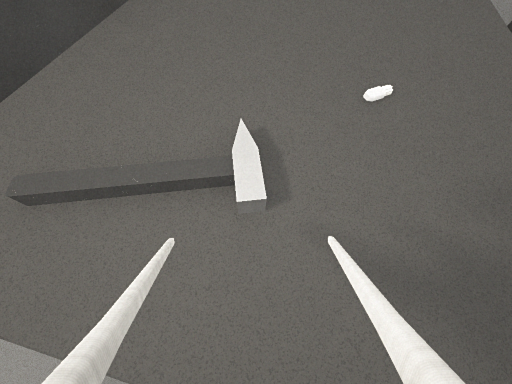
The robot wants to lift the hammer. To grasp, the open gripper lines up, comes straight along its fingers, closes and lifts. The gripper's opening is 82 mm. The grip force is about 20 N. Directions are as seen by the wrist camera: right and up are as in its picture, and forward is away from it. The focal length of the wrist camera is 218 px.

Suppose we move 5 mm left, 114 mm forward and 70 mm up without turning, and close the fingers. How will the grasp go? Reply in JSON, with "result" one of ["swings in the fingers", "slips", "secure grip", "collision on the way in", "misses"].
{"result": "secure grip"}

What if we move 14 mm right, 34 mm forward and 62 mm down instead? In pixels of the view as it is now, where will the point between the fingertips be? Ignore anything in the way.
(272, 319)

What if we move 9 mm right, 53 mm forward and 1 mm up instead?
(265, 223)

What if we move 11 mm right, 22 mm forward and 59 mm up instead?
(269, 139)

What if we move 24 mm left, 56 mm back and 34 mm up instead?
(159, 161)

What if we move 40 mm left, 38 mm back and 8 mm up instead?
(137, 241)

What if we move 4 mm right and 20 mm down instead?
(259, 277)

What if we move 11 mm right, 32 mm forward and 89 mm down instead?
(268, 361)

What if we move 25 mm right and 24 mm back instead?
(310, 252)
